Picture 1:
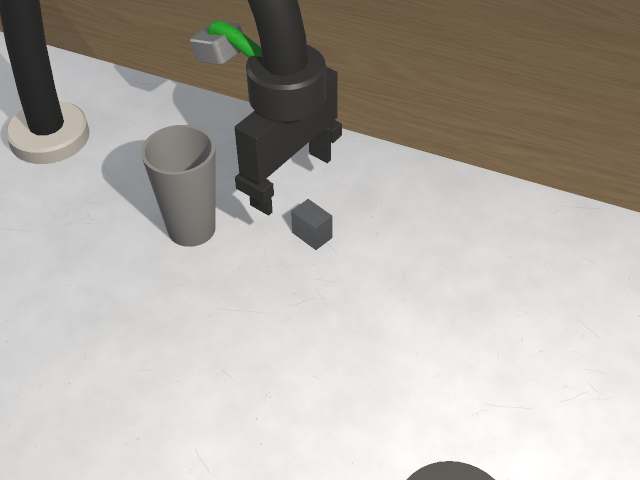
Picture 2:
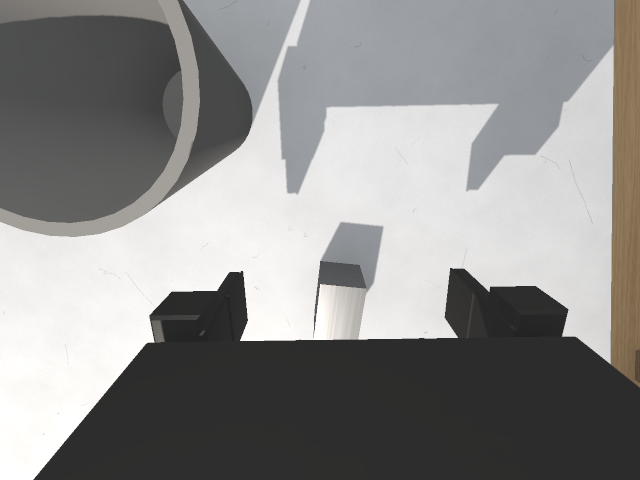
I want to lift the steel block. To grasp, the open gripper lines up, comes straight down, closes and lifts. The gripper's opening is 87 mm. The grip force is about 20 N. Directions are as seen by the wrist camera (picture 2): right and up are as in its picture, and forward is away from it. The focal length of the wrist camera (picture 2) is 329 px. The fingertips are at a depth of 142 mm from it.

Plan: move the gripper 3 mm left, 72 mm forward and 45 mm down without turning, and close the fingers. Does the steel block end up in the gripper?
No.

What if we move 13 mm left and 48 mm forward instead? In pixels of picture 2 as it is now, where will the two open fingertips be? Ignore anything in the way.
[242, 282] and [392, 279]

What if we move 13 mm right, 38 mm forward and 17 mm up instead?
[284, 254] and [443, 251]

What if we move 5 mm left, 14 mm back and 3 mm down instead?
[224, 310] and [446, 306]
